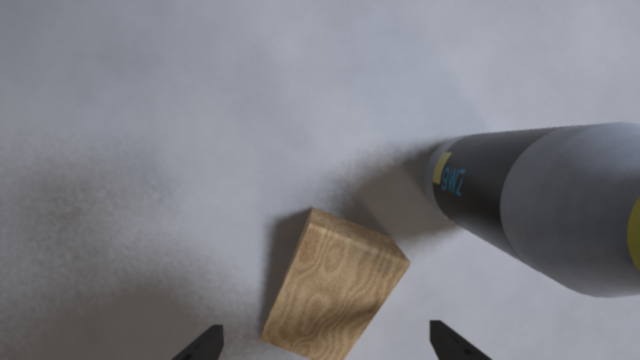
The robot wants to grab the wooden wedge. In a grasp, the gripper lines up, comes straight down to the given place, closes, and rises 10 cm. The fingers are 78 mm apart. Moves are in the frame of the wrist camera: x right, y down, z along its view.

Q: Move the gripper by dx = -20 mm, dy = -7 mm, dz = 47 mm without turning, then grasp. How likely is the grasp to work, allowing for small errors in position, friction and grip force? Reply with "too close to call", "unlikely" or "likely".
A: unlikely

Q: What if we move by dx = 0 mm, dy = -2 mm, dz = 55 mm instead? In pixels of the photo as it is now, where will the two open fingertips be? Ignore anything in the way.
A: [251, 286] and [397, 283]

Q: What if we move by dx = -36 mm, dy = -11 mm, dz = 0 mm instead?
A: [128, 306] and [334, 302]

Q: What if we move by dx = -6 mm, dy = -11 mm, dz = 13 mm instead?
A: [216, 294] and [404, 290]

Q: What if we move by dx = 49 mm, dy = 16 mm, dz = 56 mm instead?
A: [343, 319] and [488, 316]

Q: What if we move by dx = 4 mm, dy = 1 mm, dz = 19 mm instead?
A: [245, 318] and [425, 315]
